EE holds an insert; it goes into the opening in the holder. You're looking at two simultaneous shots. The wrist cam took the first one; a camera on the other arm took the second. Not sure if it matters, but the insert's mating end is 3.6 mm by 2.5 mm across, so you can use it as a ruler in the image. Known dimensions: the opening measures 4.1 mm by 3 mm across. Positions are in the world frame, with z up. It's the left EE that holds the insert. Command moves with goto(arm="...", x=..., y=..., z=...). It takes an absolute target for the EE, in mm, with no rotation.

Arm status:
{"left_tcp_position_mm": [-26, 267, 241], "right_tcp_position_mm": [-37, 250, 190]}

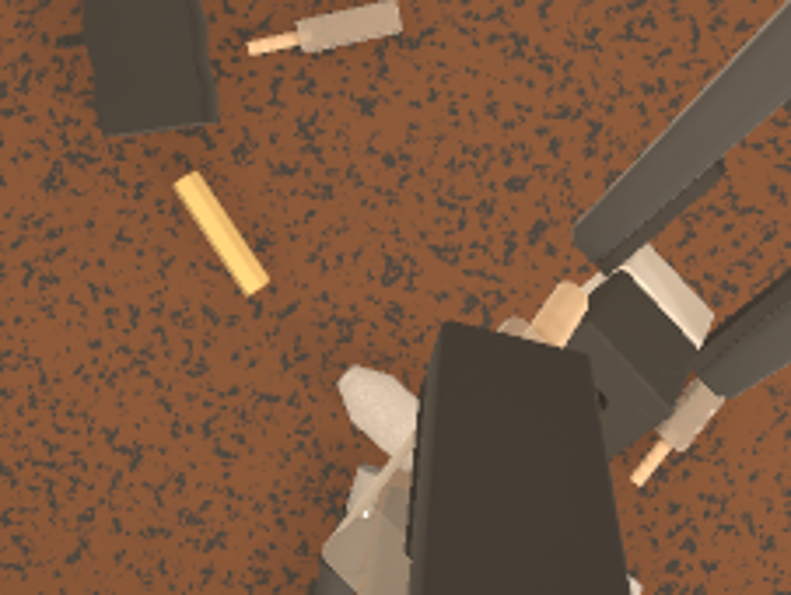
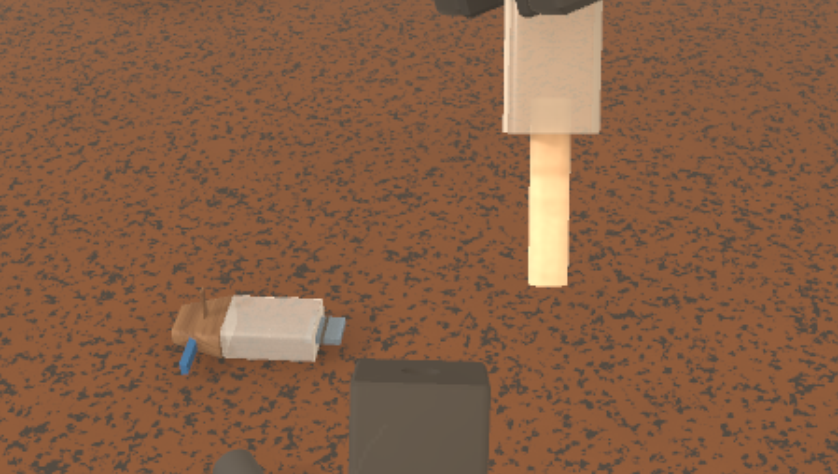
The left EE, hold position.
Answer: goto(arm="left", x=-26, y=267, z=241)
